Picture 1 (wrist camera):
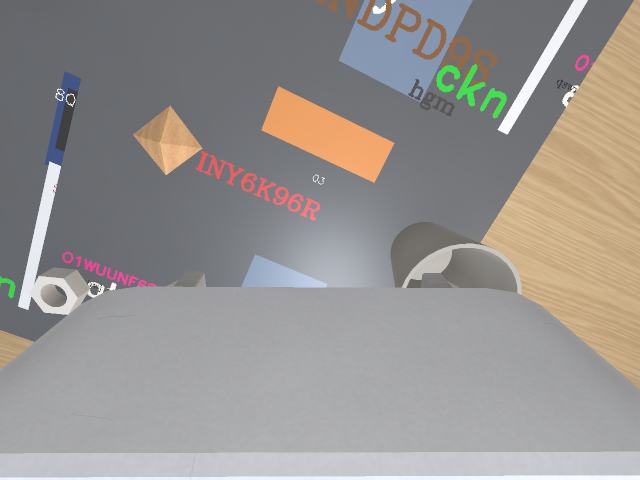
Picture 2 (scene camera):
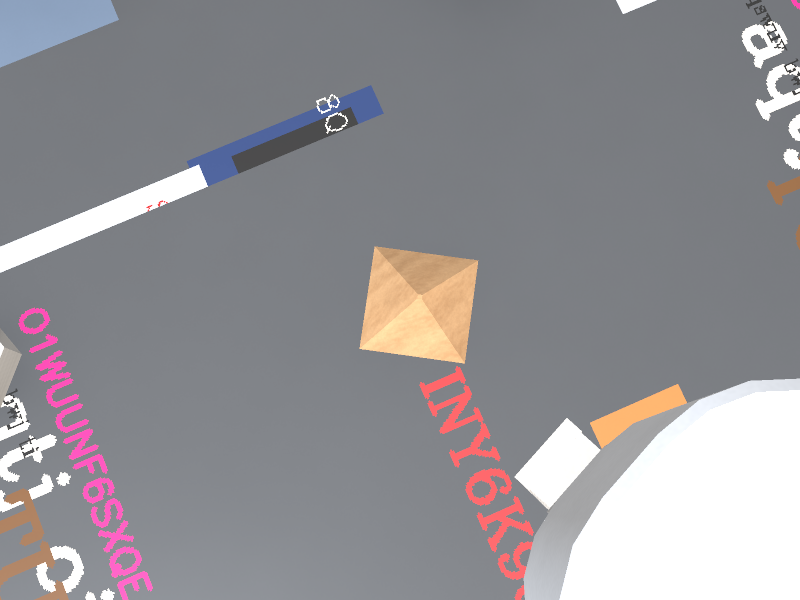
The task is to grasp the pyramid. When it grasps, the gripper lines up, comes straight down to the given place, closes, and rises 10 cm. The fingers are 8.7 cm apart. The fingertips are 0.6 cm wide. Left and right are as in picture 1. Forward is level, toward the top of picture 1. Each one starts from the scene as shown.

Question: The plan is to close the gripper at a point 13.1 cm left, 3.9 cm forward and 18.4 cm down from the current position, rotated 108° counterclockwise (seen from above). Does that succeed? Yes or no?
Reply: No

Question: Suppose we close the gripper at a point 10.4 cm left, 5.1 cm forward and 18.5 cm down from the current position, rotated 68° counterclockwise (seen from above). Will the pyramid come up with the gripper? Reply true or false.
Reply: false

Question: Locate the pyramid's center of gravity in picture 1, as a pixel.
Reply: [166, 141]

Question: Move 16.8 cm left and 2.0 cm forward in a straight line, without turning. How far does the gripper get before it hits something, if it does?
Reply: All the way
